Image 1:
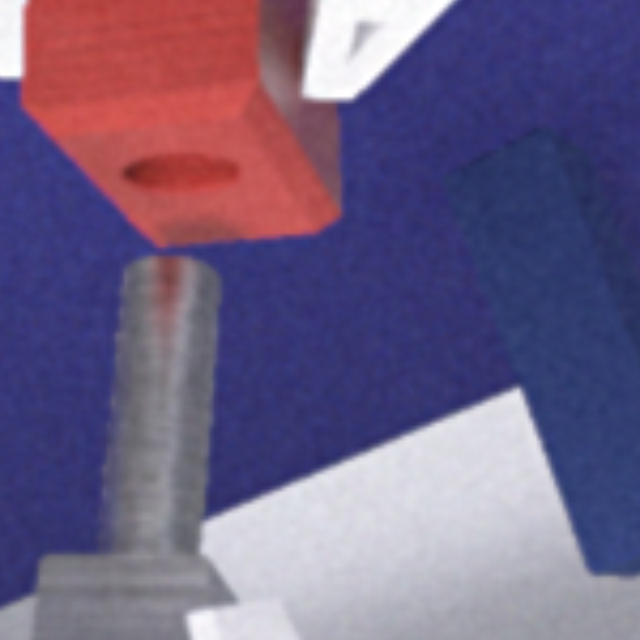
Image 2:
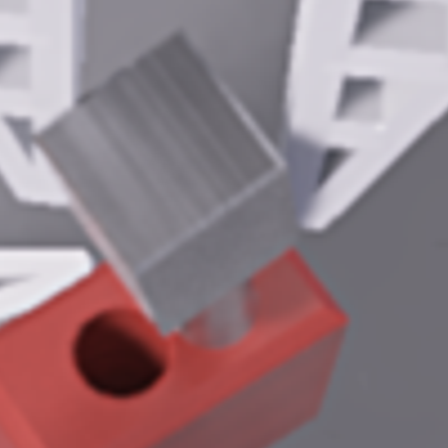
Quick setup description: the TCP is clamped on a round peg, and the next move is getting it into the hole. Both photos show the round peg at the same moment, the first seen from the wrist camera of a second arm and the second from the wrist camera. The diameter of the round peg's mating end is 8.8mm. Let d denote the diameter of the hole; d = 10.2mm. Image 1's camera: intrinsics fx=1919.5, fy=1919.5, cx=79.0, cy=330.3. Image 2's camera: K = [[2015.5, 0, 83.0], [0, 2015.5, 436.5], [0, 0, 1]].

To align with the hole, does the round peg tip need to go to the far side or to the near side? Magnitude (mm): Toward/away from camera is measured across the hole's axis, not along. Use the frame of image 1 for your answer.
9.4 mm to the near side
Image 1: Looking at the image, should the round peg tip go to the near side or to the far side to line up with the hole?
Near side
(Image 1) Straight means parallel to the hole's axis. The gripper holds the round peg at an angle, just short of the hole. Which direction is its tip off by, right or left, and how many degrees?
Right, 5 degrees
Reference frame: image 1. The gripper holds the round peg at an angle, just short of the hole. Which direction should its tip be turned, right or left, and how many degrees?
Left, 5 degrees
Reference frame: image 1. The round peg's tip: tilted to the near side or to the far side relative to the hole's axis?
Far side
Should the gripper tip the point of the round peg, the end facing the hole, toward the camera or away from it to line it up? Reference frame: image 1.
Toward the camera
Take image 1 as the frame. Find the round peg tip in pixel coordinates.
(172, 278)
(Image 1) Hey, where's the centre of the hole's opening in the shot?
(181, 174)
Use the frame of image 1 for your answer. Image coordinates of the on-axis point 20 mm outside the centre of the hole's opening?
(185, 399)
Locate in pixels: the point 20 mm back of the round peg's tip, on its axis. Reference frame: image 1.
(154, 483)
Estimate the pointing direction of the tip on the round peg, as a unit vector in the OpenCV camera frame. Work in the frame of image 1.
[0.09, -0.90, 0.43]
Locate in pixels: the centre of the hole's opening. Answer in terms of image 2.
(121, 351)
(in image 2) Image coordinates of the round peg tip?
(214, 306)
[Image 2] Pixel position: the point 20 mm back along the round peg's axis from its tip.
(195, 253)
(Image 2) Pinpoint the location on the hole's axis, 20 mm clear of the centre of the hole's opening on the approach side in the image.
(126, 272)
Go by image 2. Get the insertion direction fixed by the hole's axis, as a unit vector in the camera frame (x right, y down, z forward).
[0.00, 0.33, 0.95]
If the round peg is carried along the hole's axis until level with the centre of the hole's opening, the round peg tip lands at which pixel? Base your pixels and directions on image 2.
(210, 331)
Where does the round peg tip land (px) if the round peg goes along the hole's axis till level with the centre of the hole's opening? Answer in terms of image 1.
(171, 208)
